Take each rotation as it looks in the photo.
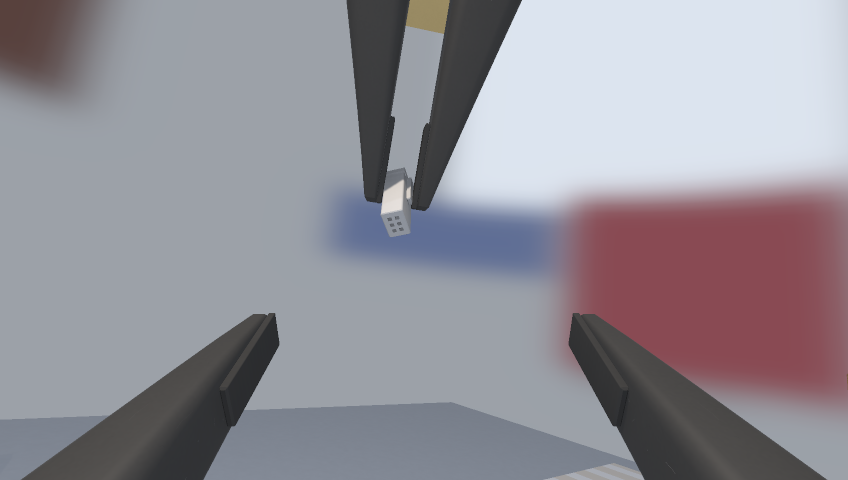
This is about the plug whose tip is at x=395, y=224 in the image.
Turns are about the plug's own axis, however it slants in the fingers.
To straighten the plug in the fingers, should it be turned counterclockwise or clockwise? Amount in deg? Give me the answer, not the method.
clockwise, 25.1°
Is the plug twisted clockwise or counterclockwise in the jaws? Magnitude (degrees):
counterclockwise, 25.1°
